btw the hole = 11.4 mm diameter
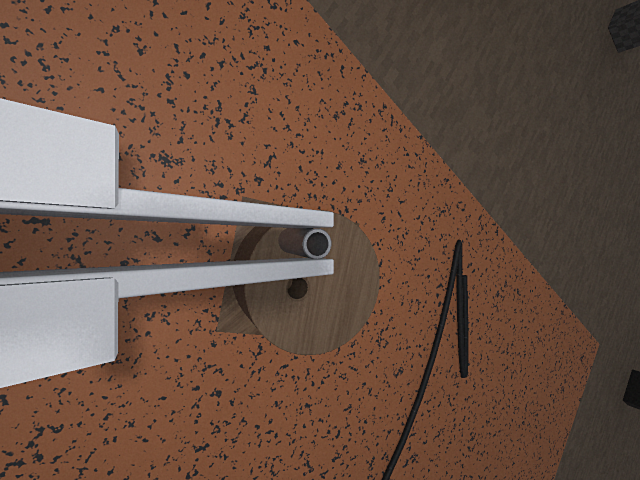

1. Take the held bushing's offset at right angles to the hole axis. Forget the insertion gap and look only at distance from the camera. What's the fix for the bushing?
Move it away from the camera.
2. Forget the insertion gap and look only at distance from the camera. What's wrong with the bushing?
Too close to the camera.
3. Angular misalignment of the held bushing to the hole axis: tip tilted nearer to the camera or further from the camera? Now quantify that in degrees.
0°
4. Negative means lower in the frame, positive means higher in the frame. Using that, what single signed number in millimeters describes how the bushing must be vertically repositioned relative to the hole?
-20.1 mm
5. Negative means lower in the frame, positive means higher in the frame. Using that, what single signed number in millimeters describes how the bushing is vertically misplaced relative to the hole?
+20.1 mm
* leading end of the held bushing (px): (290, 240)
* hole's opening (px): (298, 288)
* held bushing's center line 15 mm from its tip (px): (302, 242)
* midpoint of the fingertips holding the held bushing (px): (317, 243)
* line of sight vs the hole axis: 22°
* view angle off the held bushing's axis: 18°
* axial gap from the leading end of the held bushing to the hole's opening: 28.2 mm
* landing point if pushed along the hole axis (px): (272, 238)
